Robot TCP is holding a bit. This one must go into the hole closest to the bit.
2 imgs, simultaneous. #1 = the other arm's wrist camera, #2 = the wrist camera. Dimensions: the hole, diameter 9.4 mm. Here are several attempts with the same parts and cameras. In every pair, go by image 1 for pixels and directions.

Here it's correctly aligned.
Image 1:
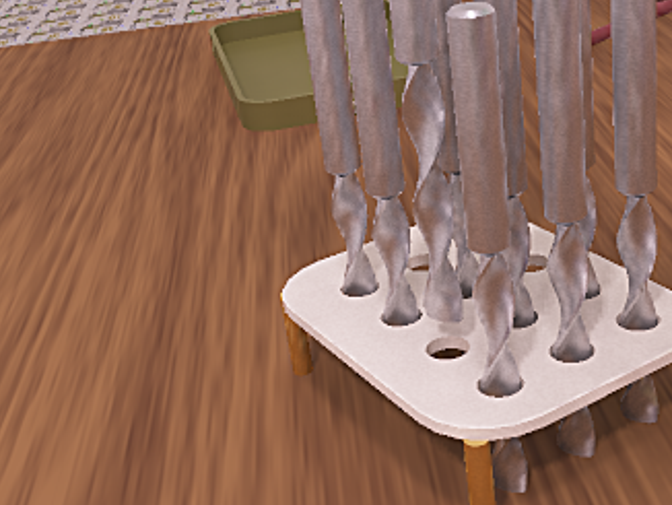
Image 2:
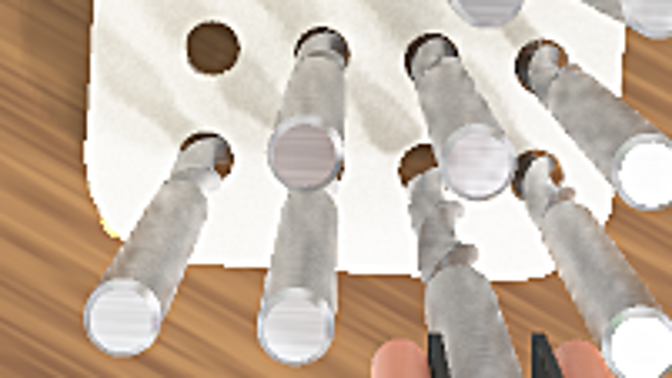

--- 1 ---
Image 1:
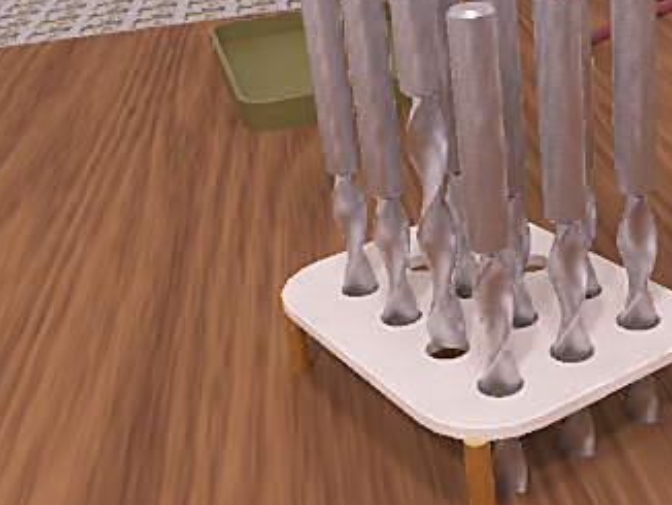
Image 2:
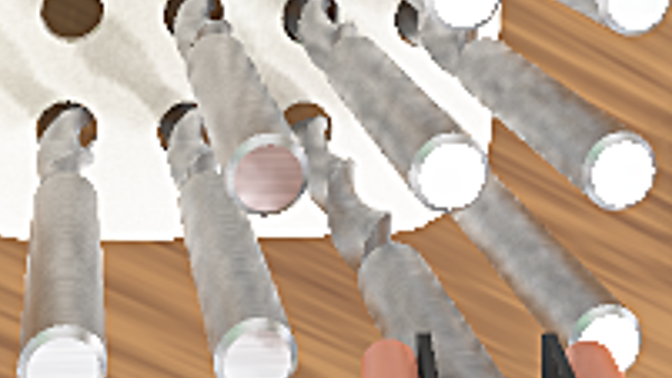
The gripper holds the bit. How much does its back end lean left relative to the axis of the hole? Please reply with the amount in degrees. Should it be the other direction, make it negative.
0
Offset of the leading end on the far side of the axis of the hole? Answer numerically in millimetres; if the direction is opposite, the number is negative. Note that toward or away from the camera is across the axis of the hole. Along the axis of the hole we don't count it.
+0.3
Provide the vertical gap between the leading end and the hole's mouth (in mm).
1.2
